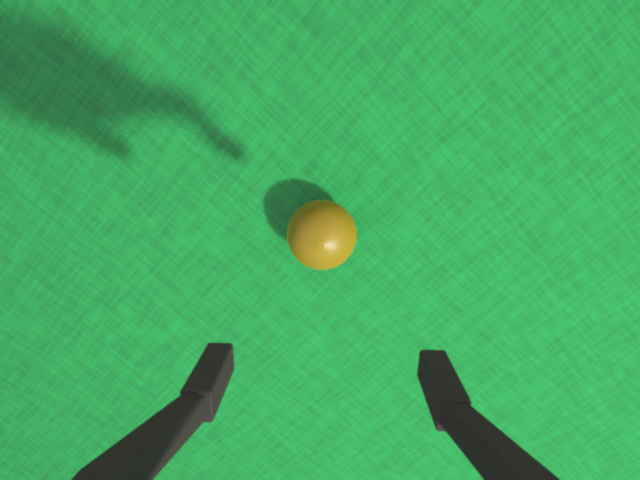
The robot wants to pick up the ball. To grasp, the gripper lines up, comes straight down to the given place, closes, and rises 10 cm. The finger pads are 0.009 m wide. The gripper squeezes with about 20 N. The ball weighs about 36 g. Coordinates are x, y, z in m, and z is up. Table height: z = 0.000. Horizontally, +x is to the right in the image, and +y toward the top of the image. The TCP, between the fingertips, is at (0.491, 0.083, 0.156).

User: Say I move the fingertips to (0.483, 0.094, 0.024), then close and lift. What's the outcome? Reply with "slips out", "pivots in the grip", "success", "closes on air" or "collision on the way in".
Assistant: success

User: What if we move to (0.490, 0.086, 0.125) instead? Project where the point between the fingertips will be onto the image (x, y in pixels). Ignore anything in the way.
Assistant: (324, 313)

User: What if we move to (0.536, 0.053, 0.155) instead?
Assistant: (440, 427)

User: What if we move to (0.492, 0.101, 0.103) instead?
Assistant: (329, 263)

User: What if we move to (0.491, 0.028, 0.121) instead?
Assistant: (326, 414)

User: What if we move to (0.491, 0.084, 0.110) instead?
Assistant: (326, 301)

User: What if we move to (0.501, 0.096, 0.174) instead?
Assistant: (356, 362)

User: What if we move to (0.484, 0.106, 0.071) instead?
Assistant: (316, 235)

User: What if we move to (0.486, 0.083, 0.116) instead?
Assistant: (316, 309)
